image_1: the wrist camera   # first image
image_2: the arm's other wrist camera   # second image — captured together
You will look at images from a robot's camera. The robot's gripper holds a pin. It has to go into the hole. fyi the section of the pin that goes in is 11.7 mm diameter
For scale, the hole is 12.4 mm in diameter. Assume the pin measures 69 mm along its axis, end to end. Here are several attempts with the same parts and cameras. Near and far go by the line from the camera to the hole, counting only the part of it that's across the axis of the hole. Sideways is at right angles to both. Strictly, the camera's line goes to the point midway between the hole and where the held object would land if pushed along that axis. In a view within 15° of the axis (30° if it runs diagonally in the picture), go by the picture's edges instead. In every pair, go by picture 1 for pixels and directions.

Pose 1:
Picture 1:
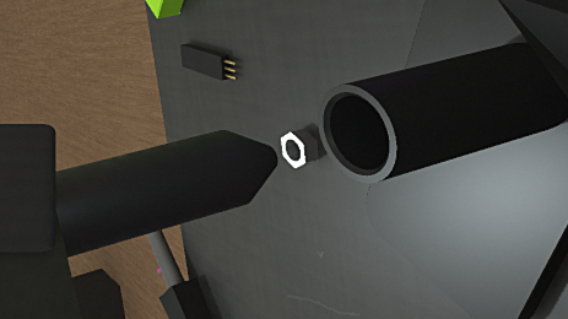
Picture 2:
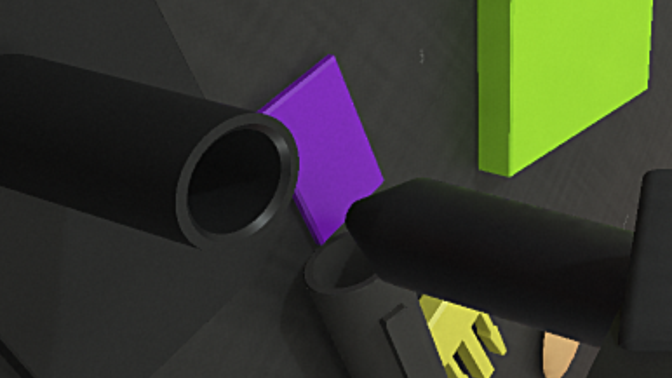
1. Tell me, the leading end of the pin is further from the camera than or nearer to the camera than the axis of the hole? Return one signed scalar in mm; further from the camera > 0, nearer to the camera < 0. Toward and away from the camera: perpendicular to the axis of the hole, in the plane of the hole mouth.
0.0
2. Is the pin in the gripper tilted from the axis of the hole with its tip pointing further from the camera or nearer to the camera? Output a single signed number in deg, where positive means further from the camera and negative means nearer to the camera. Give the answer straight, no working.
0
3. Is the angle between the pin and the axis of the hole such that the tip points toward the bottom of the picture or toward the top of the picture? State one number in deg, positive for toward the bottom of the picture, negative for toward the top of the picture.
0
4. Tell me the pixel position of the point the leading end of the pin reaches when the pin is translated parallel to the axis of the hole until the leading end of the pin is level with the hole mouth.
(354, 133)

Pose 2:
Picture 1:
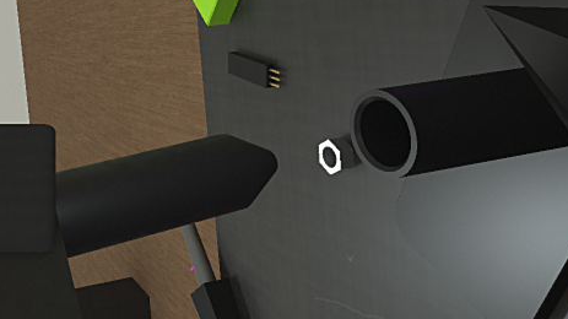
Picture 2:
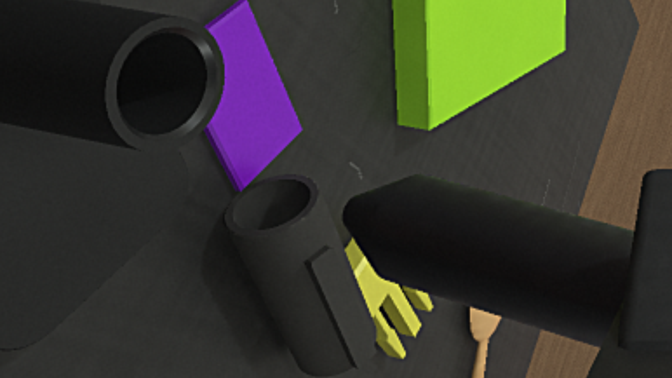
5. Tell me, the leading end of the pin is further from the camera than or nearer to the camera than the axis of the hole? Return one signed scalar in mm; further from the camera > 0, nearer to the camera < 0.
-10.1
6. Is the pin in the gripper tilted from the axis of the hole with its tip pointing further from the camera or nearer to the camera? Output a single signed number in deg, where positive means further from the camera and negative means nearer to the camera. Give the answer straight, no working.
+4
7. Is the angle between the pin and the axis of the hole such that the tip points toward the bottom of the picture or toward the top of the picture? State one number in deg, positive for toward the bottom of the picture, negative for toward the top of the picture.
-4
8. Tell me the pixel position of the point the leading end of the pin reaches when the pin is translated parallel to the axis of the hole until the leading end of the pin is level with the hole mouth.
(425, 134)

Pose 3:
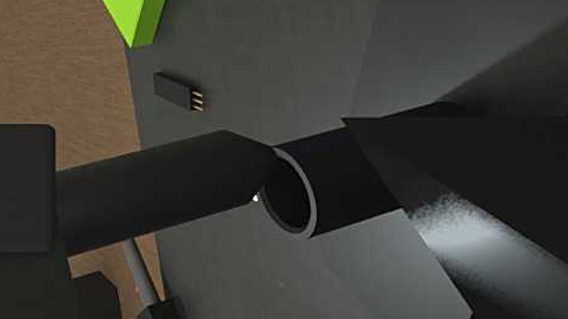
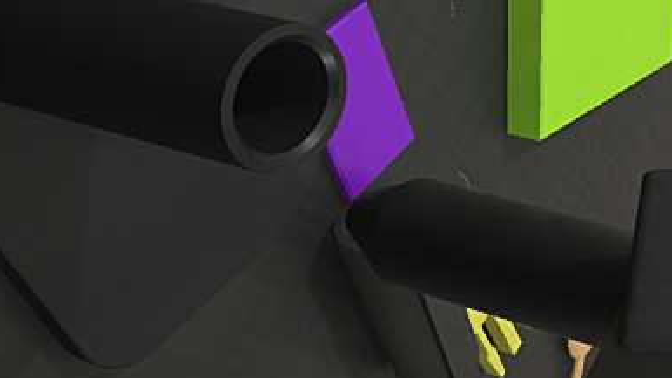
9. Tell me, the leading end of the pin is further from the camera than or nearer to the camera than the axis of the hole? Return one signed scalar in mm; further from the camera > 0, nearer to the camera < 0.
-11.1
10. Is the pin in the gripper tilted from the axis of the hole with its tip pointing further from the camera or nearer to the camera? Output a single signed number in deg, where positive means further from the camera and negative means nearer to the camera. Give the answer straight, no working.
0
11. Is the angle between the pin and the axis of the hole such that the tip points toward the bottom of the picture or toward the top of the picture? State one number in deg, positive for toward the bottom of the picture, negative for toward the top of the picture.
0
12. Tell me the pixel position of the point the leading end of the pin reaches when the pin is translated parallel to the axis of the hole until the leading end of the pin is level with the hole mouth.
(307, 146)

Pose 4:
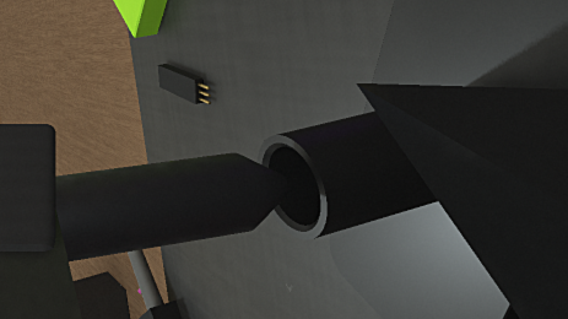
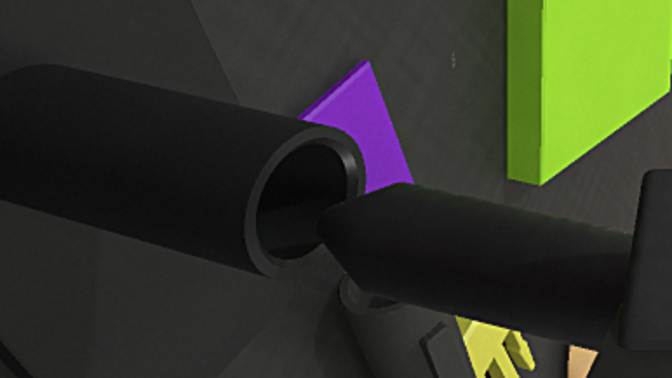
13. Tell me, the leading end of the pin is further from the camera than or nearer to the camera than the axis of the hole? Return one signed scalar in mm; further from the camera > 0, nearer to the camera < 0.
-1.7
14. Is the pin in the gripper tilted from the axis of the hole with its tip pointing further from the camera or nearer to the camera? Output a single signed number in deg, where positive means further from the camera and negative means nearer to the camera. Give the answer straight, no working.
0
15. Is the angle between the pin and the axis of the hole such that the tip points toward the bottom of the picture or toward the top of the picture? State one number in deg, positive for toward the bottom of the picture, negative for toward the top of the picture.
+5
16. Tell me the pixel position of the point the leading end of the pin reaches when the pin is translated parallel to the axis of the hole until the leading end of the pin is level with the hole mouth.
(294, 182)
